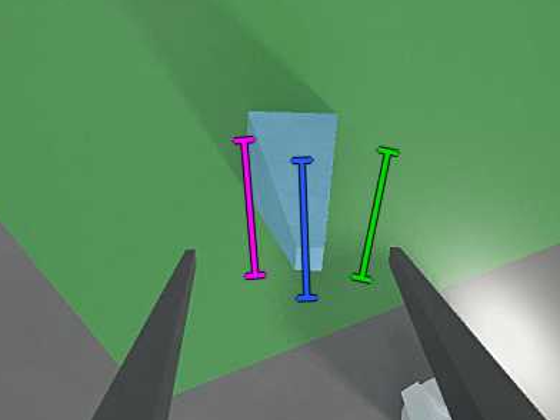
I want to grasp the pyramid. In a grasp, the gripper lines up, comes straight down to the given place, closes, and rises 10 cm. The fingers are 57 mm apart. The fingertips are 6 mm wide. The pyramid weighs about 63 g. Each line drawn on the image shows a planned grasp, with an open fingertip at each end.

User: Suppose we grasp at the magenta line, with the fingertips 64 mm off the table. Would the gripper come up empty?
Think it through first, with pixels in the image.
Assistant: Open fingertips: [244, 140] and [255, 275]
Way in: clear.
Between the pads: nothing. They close 6 mm to the side of it.
Answer: Yes.
